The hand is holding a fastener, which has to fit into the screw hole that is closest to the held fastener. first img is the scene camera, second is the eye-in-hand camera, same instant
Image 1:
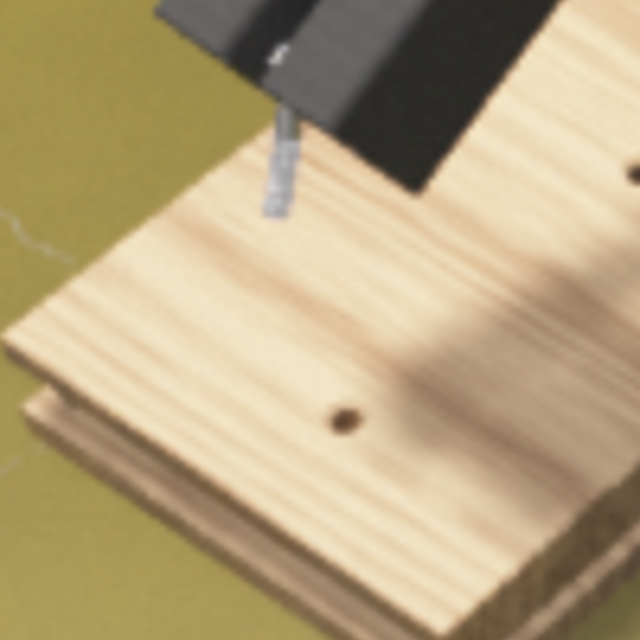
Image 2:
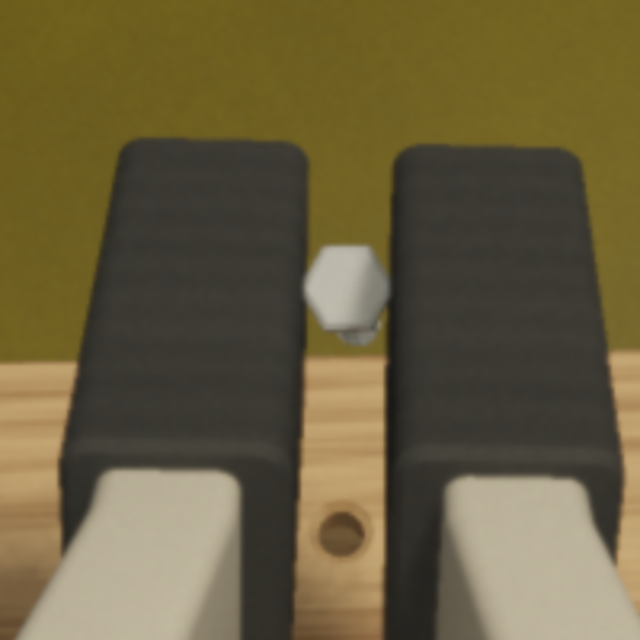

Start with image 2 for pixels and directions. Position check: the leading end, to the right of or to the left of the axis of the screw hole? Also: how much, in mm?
right, 0.7 mm
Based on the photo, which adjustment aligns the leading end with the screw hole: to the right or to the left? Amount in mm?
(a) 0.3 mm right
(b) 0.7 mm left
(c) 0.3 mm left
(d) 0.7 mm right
b
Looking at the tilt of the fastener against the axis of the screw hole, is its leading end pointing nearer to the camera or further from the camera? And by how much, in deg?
further, 18 degrees
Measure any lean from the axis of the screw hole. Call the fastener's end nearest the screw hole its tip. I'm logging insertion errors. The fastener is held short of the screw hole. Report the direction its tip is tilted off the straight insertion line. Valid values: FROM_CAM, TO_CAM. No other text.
FROM_CAM
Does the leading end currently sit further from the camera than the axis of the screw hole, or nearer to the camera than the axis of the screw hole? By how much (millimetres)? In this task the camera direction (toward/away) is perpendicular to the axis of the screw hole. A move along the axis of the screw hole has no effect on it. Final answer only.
further, 2.3 mm
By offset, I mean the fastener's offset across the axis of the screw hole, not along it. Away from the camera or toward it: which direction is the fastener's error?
Away from the camera.
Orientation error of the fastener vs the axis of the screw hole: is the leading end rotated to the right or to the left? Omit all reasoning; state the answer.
right
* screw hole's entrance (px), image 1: (345, 417)
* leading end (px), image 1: (276, 214)
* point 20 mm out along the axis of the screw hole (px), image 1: (317, 292)
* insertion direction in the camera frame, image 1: [-0.01, 0.70, 0.72]
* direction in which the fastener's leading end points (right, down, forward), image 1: [-0.24, 0.82, 0.53]
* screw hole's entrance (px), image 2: (341, 531)
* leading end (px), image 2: (357, 323)
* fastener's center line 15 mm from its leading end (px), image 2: (349, 296)
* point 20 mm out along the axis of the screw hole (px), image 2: (344, 433)
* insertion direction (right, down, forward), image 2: [-0.04, 0.59, 0.81]
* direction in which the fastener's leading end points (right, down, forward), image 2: [0.01, 0.30, 0.95]
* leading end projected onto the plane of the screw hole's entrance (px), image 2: (350, 503)
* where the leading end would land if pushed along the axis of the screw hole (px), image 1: (325, 426)
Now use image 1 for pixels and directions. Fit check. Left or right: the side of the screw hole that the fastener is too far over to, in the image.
Left
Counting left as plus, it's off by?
2.3 mm
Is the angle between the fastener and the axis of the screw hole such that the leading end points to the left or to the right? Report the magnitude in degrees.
left, 17 degrees
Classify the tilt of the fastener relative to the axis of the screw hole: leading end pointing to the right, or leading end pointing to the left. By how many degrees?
left, 17 degrees
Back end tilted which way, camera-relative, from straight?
Away from the camera.
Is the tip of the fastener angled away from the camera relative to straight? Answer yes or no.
no
